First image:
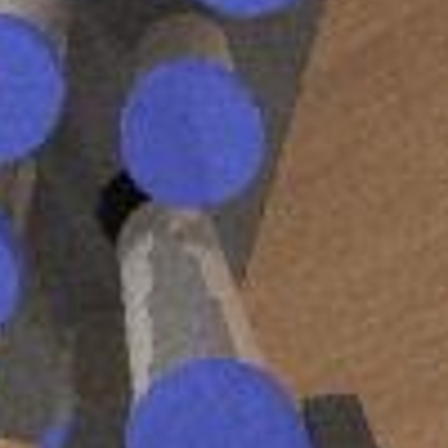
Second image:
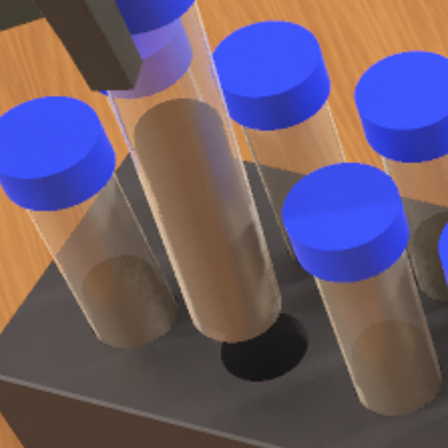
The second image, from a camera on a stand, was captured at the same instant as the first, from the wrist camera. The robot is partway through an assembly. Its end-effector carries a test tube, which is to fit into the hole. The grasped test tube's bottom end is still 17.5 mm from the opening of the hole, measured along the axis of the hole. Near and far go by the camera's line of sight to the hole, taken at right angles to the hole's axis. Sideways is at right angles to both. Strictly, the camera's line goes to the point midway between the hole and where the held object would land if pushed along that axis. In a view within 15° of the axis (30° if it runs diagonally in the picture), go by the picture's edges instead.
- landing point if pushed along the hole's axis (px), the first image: (166, 210)
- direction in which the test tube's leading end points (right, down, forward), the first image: [-0.10, -0.34, 0.94]
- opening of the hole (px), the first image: (144, 210)

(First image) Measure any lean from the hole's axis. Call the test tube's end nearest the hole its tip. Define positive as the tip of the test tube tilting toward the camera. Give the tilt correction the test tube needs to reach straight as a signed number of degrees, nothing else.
5

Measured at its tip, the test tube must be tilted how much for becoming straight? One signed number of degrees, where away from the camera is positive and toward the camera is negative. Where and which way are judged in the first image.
-5°
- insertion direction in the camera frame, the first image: [-0.05, -0.42, 0.90]
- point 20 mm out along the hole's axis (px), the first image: (143, 249)
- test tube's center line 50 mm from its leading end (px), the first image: (190, 339)
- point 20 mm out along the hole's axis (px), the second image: (237, 283)
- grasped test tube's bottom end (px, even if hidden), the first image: (167, 243)

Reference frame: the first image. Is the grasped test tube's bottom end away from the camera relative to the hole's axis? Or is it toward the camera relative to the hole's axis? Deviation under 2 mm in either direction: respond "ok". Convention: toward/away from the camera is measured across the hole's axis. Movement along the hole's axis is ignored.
ok
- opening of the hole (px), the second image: (264, 346)
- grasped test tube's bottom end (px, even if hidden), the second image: (237, 308)
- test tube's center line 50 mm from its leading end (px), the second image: (180, 136)
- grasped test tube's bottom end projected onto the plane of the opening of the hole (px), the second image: (261, 362)

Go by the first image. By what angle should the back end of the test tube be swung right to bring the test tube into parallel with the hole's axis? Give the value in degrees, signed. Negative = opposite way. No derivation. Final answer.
-3

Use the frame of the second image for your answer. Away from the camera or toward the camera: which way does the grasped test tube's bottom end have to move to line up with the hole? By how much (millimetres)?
away, 4 mm

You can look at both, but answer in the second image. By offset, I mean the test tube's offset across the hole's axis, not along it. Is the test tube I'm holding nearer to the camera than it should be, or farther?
It's nearer than it should be.
